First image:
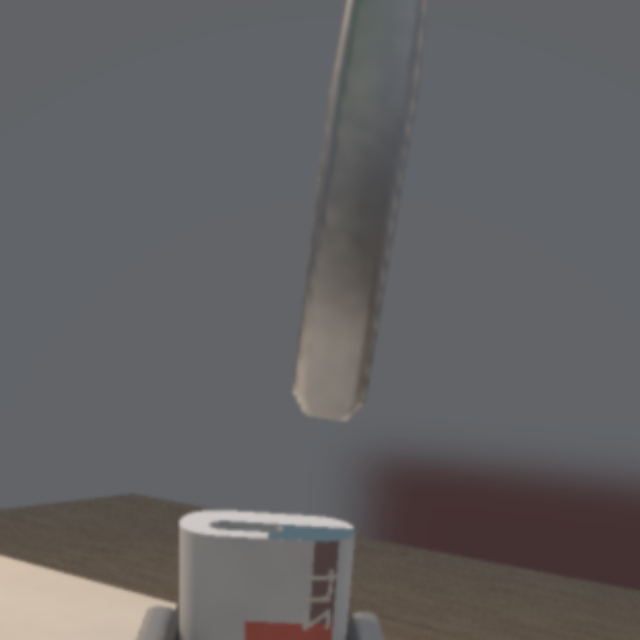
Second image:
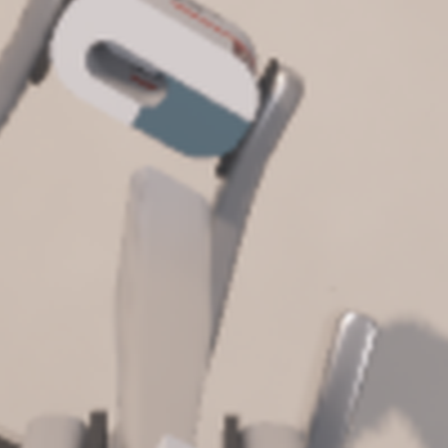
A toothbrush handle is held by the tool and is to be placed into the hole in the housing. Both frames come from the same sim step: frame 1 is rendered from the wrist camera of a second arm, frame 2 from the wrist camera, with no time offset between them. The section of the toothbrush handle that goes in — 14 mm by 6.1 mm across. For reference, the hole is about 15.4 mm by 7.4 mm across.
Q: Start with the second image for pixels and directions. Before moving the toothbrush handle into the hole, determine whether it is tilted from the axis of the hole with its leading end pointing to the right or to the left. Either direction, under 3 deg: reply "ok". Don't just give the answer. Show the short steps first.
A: Leading end at [170, 188]
50 mm back along its center line: [163, 311]
If it were straight, that would be at [149, 273]
The difference has a component of 12.1 px to the right
At about 7.59 px/mm, that's 12.1 / 7.59 = 1.6 mm
Its rear end leans asin(1.6 / 50) = 2° that way, so its leading end points to the left
=> ok

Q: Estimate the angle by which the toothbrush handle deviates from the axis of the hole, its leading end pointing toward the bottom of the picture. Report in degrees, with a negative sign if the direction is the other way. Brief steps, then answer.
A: Leading end at [170, 188]
50 mm back along its center line: [163, 311]
If it were straight, that would be at [149, 273]
The difference has a component of 38.4 px toward the bottom of the picture
At about 7.25 px/mm, that's 38.4 / 7.25 = 5.3 mm
Its rear end leans asin(5.3 / 50) = 6° that way, so its leading end points toward the top of the picture
=> -6

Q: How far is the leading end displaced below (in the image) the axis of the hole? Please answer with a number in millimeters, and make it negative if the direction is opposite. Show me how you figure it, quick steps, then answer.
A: Leading end at [170, 188], hole at [126, 72]
Gap along the axis ≈ 24.6 mm
Pushed straight in, it lands at [178, 157]
Its miss has a component of 85.7 px toward the bottom of the picture
Scale that way ≈ 5.68 px/mm
Offset = 85.7 / 5.68 = 15.1 mm
=> 15.1

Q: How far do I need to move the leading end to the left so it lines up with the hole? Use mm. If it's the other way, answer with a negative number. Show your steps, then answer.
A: Leading end at [170, 188], hole at [126, 72]
Gap along the axis ≈ 24.6 mm
Pushed straight in, it lands at [178, 157]
Its miss has a component of 47.5 px to the right
Scale that way ≈ 5.69 px/mm
Offset = 47.5 / 5.69 = 8.3 mm
=> 8.3

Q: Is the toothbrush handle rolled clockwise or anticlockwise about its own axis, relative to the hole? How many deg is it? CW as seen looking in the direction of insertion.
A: Clockwise, 2 deg
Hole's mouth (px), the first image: [245, 526]
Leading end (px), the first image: [325, 416]
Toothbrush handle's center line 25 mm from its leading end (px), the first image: [347, 272]
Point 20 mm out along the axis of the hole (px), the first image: [248, 429]
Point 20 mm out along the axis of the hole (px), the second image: [116, 91]
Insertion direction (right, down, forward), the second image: [-0.06, -0.36, 0.93]
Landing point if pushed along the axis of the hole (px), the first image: [317, 542]

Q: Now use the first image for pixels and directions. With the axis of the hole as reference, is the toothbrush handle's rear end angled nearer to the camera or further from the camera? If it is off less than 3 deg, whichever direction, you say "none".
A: Nearer

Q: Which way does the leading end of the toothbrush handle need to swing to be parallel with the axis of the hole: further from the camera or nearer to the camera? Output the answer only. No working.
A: Nearer
